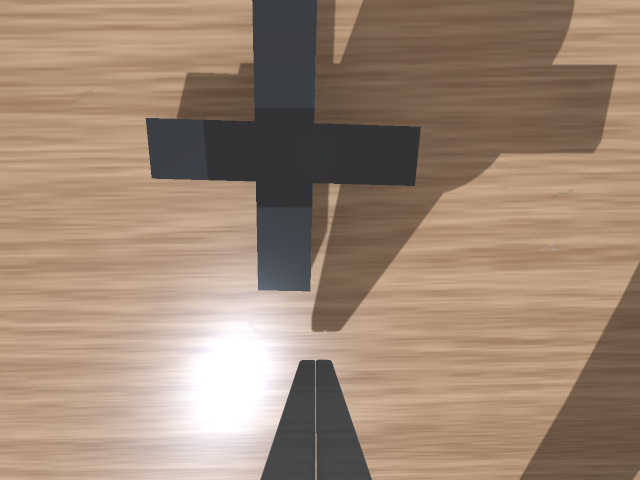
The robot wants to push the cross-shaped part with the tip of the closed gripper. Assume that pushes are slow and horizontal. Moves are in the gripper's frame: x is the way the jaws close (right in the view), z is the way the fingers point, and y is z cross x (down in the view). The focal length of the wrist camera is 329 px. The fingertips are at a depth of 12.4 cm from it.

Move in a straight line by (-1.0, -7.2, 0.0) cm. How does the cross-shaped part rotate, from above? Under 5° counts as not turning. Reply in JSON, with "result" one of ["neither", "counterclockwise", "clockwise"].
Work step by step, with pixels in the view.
The push goes from (315, 365) to (285, 172).
In the view, it goes mostly up.
The center of mass is at (287, 153).
The push's line passes through the center of mass.
Pushing up, through the center of mass, slides it with almost no turn.
Answer: {"result": "neither"}
